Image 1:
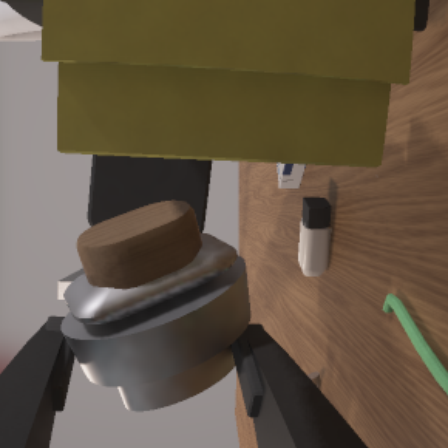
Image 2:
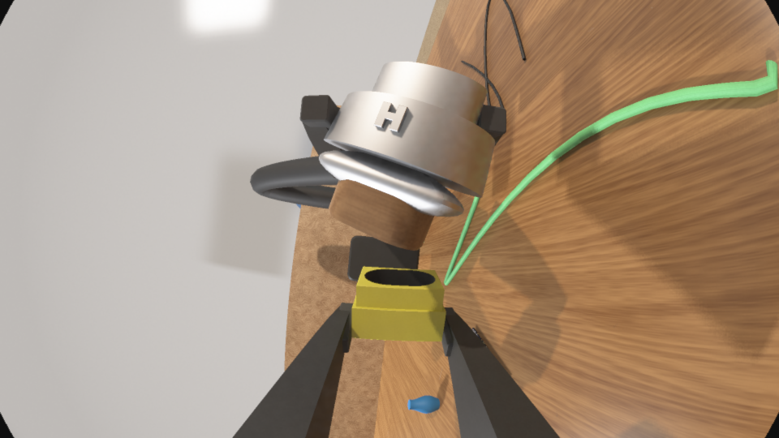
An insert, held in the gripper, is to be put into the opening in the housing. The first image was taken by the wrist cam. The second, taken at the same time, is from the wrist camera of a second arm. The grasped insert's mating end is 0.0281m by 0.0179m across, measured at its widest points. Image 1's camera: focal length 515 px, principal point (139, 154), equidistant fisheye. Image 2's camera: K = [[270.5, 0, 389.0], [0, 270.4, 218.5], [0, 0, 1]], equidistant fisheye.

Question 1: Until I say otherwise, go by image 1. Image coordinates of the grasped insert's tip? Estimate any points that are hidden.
(133, 222)

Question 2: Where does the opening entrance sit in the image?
(212, 138)

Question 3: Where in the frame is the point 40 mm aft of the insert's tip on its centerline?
(176, 364)

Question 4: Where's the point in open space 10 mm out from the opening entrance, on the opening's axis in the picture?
(206, 211)

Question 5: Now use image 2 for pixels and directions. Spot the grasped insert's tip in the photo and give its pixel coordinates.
(373, 230)

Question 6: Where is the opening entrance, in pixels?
(400, 276)

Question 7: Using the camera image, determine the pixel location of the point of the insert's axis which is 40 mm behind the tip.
(425, 95)

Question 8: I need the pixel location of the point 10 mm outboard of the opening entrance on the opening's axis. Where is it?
(401, 255)

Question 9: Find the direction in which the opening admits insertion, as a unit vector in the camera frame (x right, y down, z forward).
[-0.05, 0.99, 0.13]

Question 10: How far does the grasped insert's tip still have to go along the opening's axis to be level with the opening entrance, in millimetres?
28.1 mm

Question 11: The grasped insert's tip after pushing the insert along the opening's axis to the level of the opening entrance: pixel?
(369, 322)

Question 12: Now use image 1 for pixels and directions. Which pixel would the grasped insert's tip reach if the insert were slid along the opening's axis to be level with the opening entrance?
(139, 97)

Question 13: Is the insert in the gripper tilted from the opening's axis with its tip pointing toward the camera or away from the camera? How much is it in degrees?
0°

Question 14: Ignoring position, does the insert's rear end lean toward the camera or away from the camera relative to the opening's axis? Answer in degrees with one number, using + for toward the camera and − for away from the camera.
0

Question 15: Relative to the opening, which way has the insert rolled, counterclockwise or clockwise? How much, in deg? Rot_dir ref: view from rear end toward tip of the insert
Clockwise, 21°

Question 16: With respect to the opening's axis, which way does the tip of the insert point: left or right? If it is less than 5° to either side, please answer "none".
Left

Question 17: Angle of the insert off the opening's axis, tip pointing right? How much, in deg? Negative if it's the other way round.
-18

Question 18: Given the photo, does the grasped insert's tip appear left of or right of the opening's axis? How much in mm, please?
Left, 12.1 mm

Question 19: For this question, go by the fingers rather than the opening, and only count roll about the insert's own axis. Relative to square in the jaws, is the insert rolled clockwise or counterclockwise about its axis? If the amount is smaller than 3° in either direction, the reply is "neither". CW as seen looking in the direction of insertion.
Clockwise

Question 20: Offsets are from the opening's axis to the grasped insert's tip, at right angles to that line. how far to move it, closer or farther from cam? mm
closer, 42.4 mm

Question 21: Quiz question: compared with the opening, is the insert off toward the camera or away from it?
Away from it
